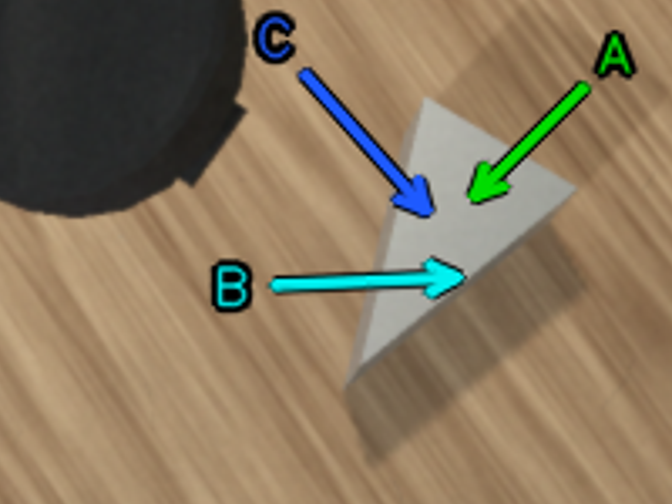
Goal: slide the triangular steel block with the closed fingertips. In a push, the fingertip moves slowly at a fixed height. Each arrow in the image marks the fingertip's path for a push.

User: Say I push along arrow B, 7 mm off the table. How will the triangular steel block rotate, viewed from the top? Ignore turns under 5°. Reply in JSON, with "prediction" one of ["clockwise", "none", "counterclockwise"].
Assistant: {"prediction": "counterclockwise"}
